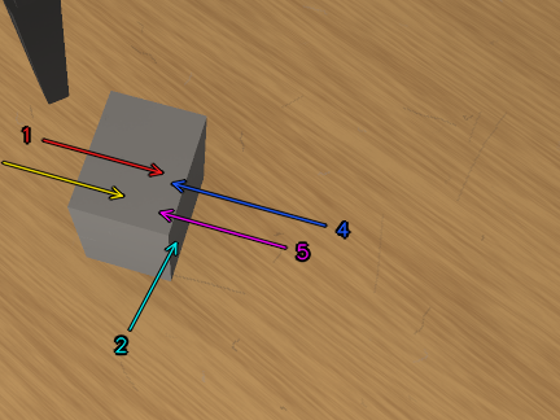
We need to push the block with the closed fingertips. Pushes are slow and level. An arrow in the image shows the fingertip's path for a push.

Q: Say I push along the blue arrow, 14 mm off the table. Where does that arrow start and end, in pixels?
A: From (325, 225) to (173, 183)

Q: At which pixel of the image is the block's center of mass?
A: (142, 191)

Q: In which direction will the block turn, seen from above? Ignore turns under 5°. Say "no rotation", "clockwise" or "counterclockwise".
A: counterclockwise
